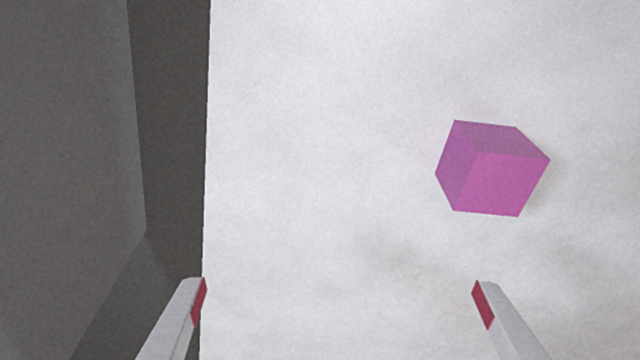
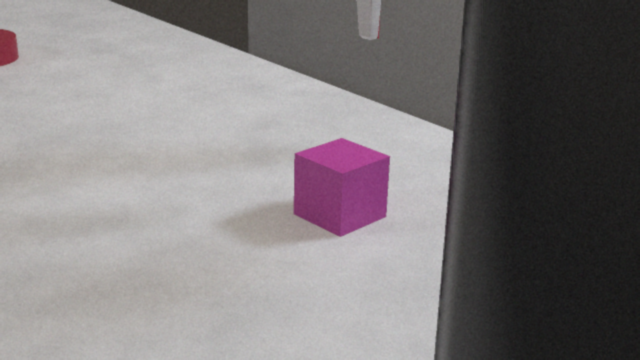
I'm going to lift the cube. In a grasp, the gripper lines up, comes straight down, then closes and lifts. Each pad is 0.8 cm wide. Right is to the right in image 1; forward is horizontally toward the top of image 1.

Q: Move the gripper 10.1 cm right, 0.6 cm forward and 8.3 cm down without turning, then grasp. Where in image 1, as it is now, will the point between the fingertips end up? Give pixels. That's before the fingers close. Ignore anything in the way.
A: (515, 157)

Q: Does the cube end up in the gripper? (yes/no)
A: yes

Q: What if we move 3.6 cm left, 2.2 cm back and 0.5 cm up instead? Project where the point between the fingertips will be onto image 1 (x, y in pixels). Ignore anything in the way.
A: (247, 332)

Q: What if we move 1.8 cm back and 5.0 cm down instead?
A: (334, 230)
